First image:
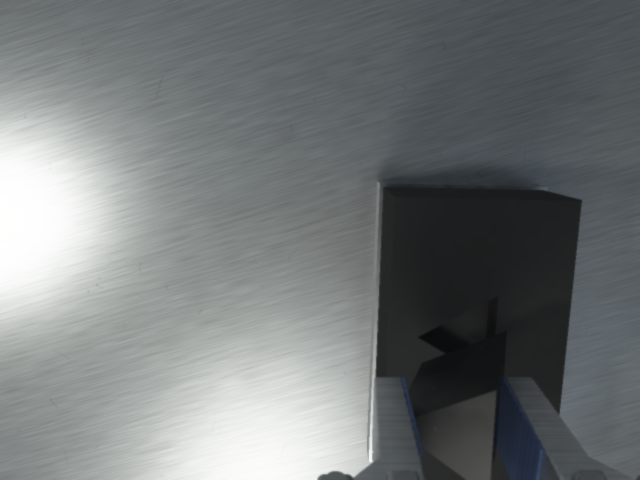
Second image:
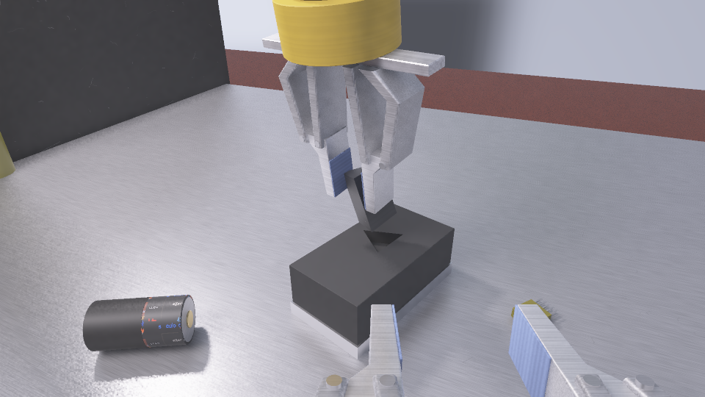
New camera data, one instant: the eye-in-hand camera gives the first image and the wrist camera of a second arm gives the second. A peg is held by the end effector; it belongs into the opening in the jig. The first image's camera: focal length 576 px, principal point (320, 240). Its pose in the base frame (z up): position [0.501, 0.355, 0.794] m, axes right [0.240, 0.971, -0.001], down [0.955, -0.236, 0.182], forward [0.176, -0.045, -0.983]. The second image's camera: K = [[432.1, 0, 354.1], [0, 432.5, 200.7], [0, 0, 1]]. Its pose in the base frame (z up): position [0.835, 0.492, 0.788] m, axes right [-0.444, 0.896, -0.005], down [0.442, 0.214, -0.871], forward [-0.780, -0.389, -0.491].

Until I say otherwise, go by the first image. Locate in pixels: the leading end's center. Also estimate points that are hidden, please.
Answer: (475, 370)

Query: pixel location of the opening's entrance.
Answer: (469, 338)

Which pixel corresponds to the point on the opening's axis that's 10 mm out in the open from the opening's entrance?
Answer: (476, 348)

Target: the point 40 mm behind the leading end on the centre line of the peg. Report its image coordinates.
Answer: (458, 436)

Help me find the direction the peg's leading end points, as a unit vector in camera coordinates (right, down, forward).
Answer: [0.36, -0.22, 0.91]

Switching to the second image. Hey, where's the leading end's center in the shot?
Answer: (375, 222)

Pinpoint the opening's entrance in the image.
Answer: (381, 238)

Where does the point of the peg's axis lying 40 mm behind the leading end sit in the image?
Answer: (359, 171)

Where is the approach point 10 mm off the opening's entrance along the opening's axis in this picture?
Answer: (381, 227)

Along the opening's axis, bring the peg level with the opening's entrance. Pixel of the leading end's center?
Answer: (375, 240)

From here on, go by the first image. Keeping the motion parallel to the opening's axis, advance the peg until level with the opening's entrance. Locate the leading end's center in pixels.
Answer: (463, 351)

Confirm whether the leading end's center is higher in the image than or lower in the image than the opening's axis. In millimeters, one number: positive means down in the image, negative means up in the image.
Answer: +5

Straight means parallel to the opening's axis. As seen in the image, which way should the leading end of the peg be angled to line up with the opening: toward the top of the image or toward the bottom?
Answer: bottom

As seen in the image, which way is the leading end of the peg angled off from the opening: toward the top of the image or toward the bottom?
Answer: top

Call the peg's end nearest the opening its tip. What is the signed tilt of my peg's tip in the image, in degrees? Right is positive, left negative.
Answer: 21°

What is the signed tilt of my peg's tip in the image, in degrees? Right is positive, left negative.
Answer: 21°

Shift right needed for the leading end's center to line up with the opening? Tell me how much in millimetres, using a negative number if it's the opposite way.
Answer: +2

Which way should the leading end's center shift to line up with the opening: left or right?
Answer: Right

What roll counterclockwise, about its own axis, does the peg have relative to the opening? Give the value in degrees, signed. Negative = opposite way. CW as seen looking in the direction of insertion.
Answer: +1
